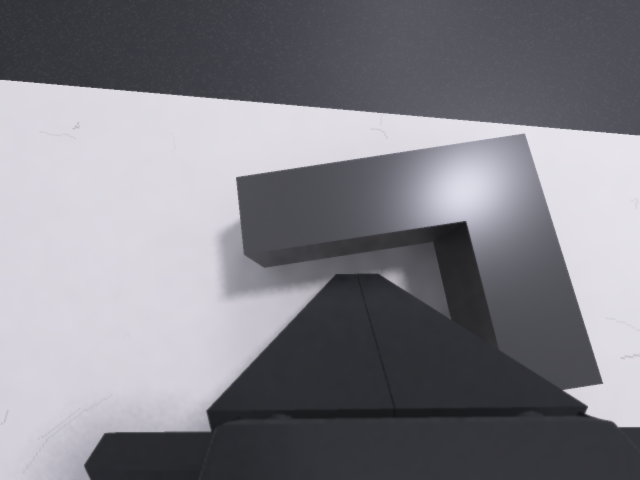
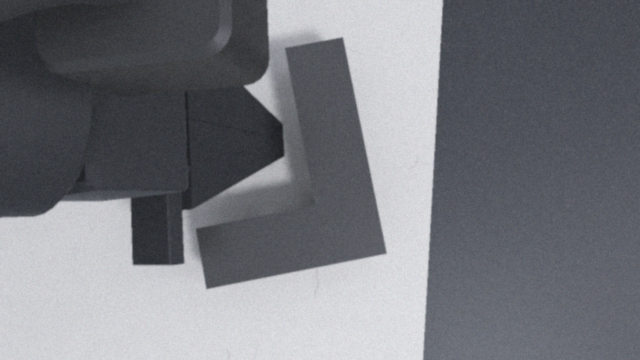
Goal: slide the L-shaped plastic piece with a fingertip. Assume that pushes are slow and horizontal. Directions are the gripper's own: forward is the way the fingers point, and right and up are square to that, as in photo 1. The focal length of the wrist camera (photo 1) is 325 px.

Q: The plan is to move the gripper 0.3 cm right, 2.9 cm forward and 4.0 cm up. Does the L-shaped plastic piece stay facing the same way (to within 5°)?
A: No

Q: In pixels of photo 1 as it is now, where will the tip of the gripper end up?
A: (358, 148)

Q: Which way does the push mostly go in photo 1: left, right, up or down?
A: up

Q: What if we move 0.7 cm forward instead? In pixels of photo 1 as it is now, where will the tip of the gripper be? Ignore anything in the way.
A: (354, 270)
